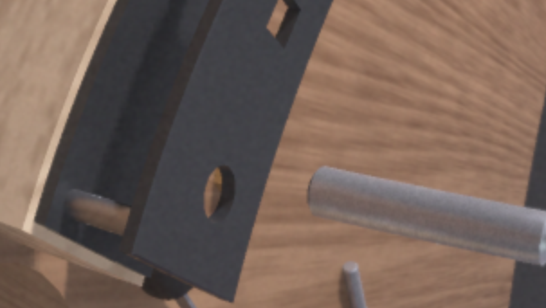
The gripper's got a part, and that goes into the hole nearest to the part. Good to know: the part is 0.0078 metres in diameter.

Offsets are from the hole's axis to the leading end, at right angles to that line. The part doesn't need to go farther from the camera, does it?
Yes, it does.
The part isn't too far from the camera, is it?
No, it isn't.
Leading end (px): (316, 190)
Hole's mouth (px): (220, 194)
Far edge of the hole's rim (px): (234, 197)
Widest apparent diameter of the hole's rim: 58 px
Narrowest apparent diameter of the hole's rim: 30 px
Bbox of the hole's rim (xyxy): [204, 165, 235, 223]
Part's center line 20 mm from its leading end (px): (428, 214)
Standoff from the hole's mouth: 26.0 mm
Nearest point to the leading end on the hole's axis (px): (339, 223)
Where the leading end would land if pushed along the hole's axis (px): (192, 161)
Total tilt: 0°
